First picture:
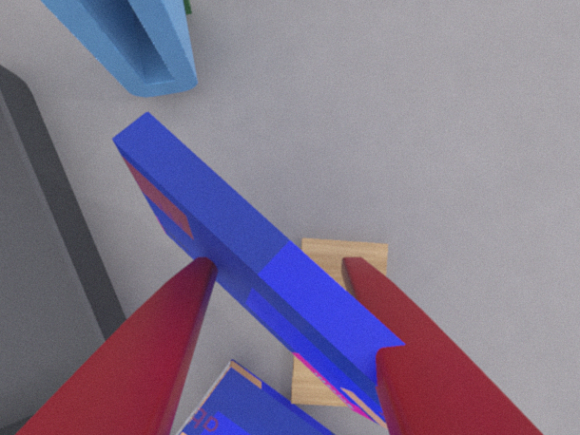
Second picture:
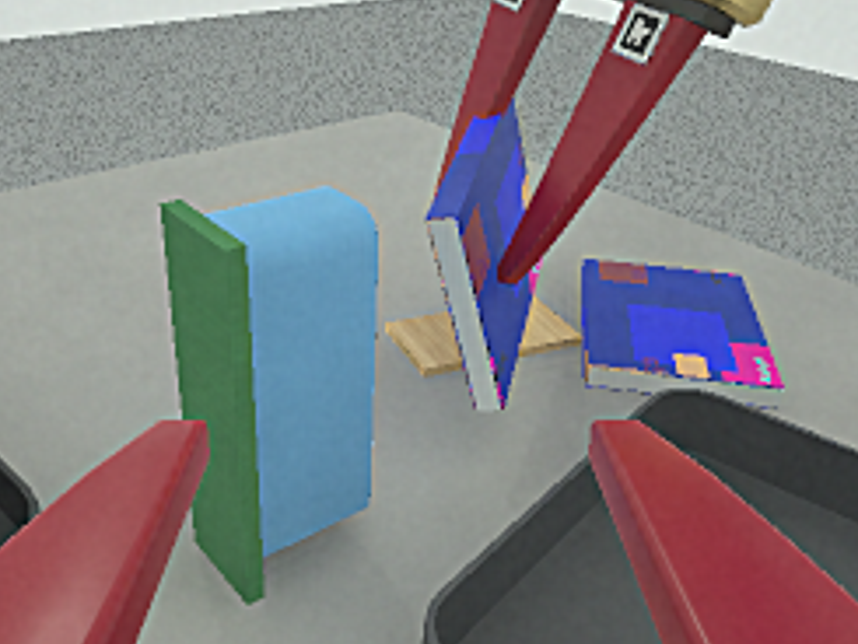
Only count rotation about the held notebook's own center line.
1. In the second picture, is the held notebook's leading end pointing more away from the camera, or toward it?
toward
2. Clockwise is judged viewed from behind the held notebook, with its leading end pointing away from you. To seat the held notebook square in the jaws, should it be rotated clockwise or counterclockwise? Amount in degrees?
counterclockwise, 11°
